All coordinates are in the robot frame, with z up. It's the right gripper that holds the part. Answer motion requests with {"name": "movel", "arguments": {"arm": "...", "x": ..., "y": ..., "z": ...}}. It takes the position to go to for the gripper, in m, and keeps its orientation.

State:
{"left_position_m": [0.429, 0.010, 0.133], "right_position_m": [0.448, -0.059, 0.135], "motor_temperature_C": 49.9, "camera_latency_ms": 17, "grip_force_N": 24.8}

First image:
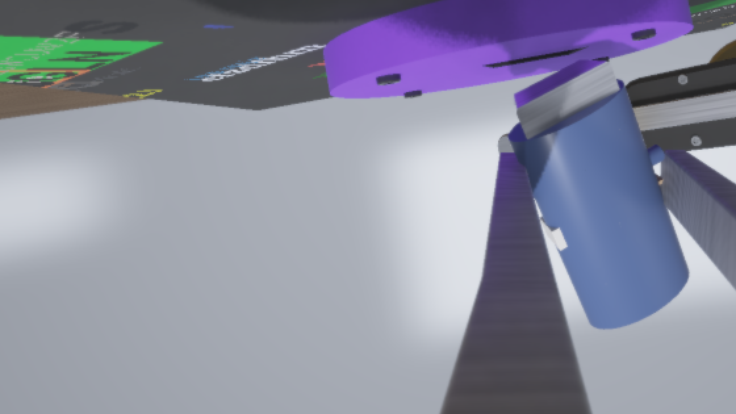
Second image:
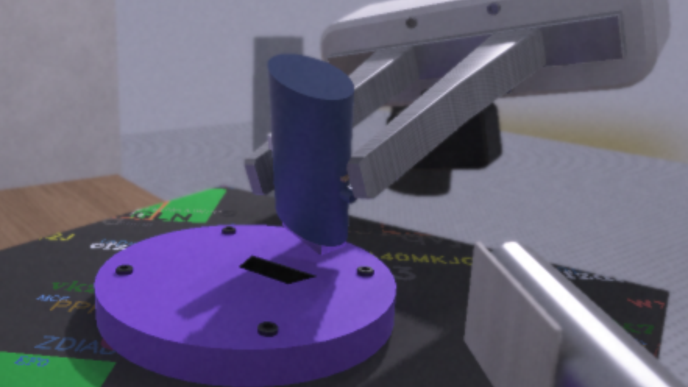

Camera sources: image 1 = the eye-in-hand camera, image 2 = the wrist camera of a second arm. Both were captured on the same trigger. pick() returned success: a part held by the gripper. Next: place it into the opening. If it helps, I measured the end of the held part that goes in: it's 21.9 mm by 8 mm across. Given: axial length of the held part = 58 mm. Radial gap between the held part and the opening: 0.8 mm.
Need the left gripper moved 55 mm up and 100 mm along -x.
{"name": "movel", "arguments": {"arm": "left", "x": 0.329, "y": 0.010, "z": 0.188}}

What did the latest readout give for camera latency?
17 ms
